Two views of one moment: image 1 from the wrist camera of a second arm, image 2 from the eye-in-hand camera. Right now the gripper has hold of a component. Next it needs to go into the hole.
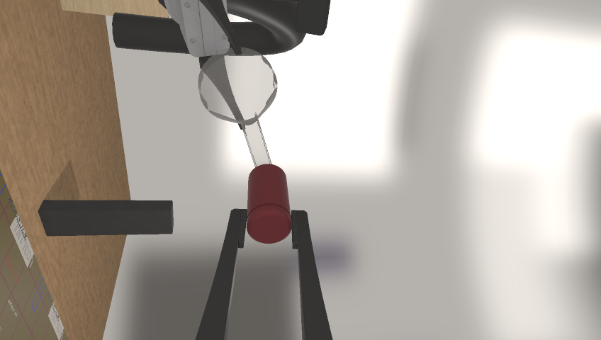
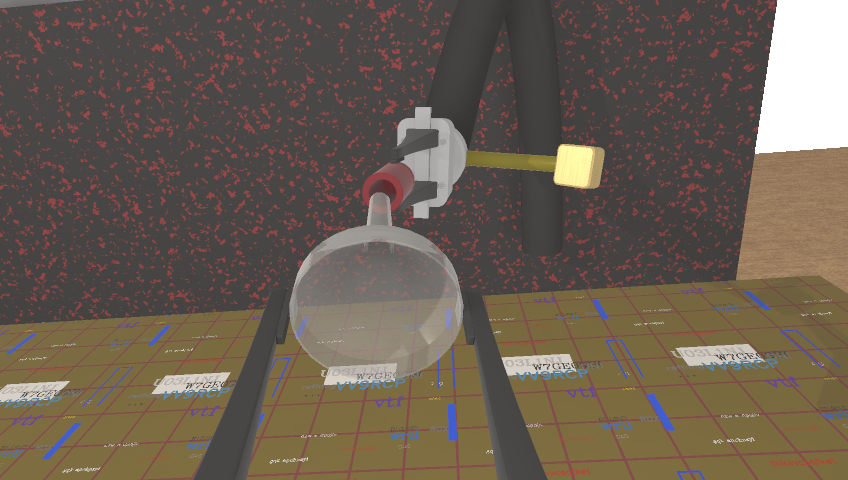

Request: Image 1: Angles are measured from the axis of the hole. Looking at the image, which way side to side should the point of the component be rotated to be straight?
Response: Left

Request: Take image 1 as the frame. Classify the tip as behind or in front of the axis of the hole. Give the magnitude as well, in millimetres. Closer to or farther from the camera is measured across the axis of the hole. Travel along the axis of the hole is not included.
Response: in front, 1 mm

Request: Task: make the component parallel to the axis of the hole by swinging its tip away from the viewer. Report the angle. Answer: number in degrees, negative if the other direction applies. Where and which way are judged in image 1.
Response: -12
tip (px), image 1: [263, 166]
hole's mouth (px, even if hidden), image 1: [267, 179]
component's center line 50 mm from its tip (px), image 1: [248, 116]
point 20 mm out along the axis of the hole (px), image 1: [266, 161]
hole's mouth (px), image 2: [382, 193]
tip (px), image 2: [379, 201]
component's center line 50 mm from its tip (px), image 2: [378, 251]
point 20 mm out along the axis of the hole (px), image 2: [373, 201]
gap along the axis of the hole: 12 mm
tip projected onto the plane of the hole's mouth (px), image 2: [384, 196]
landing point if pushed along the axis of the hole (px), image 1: [264, 178]
